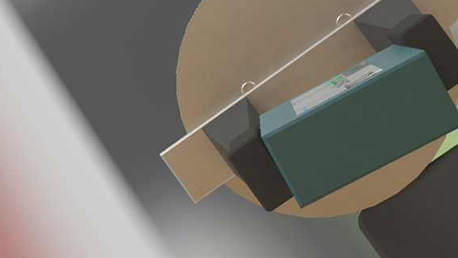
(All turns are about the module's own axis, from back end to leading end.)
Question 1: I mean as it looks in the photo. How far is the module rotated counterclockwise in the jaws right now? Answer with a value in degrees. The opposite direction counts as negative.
-7
